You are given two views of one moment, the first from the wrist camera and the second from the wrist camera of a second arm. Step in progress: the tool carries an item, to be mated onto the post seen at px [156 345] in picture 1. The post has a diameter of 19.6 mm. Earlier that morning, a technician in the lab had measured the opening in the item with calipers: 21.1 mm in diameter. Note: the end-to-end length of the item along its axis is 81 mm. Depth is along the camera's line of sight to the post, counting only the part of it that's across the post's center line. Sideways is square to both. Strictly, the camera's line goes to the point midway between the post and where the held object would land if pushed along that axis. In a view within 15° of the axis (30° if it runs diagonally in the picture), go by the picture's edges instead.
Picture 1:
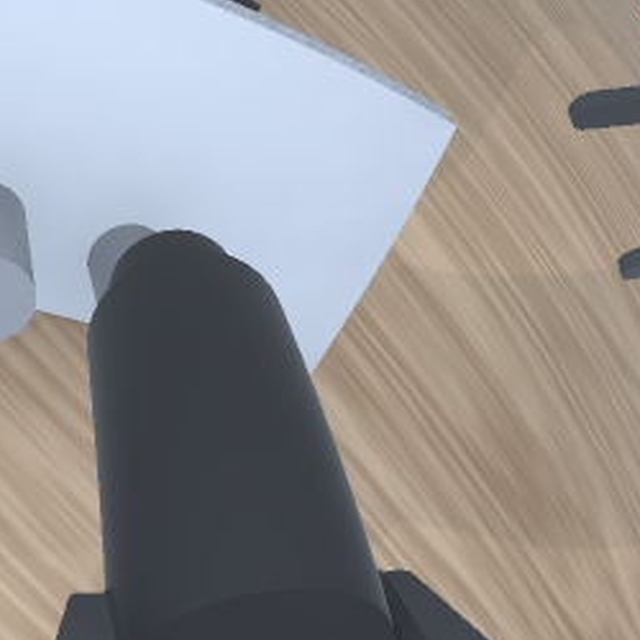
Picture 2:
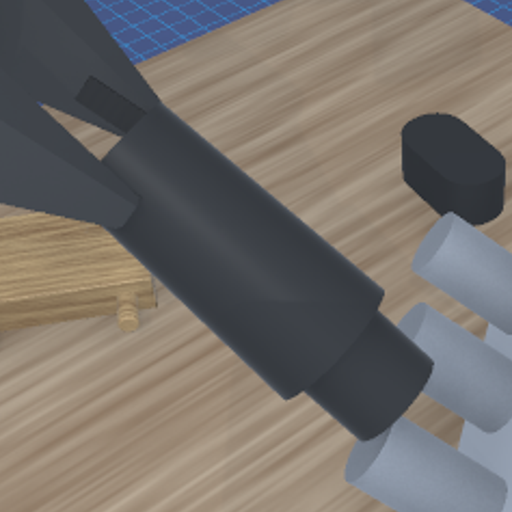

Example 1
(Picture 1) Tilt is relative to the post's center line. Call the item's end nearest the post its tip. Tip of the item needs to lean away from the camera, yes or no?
No

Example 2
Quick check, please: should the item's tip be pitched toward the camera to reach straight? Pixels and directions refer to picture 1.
Yes

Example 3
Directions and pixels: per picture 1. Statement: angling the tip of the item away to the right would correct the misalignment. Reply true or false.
false

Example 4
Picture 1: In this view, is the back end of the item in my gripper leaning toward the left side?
Yes

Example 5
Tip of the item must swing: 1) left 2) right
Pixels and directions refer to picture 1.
1

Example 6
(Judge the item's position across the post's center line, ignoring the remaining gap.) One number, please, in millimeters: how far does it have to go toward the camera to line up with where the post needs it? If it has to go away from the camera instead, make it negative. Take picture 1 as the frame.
-13 mm

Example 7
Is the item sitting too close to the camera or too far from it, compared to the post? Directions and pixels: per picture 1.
Too close

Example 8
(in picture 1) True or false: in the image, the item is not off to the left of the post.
True

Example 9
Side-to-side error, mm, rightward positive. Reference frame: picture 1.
7 mm
